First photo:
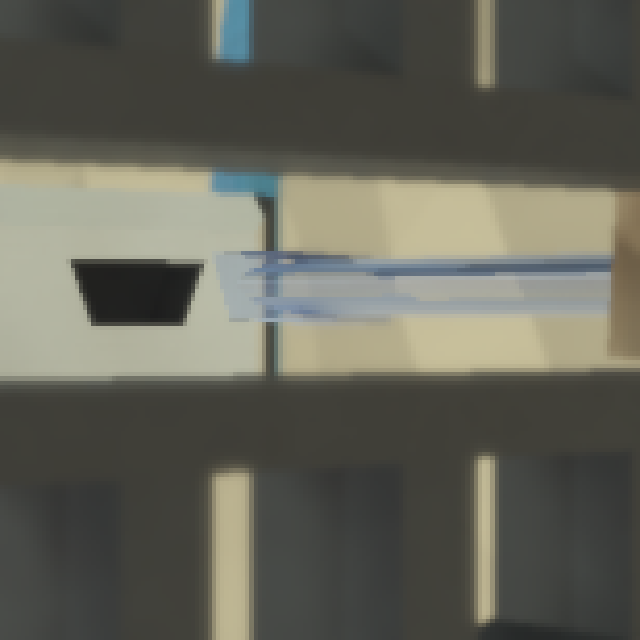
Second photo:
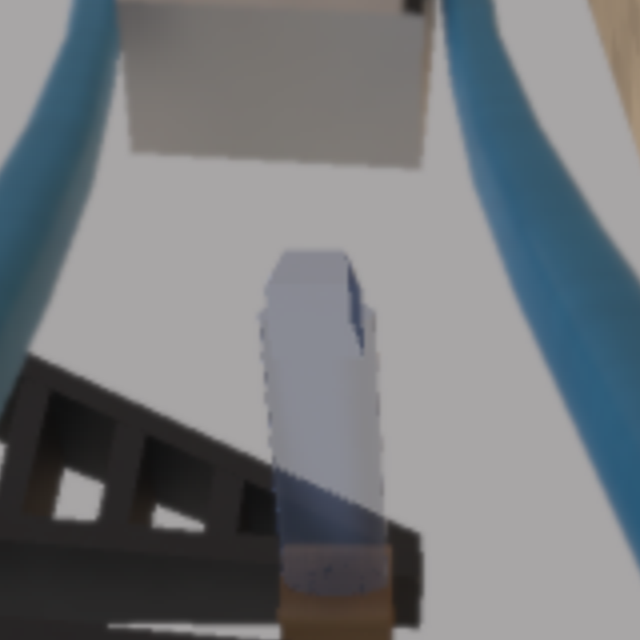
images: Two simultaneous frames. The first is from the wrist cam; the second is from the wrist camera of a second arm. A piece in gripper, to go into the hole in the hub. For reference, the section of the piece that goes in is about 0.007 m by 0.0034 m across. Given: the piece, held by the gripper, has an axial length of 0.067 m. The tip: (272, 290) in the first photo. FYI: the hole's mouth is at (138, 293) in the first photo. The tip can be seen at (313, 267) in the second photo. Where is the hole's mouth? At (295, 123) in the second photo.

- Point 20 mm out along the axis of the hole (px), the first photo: (305, 290)
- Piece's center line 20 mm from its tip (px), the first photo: (477, 286)
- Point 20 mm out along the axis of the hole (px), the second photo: (302, 318)
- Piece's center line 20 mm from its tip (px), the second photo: (325, 443)
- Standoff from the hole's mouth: 14.3 mm
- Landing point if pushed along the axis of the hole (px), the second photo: (308, 125)
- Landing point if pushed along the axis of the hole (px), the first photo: (155, 292)

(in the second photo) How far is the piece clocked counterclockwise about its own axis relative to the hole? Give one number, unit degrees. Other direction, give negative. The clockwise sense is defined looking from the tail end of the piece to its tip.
-4

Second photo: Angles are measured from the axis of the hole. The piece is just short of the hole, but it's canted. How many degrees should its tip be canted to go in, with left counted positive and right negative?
-2°

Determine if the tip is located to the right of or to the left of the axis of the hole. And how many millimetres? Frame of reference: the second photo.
0.9 mm right
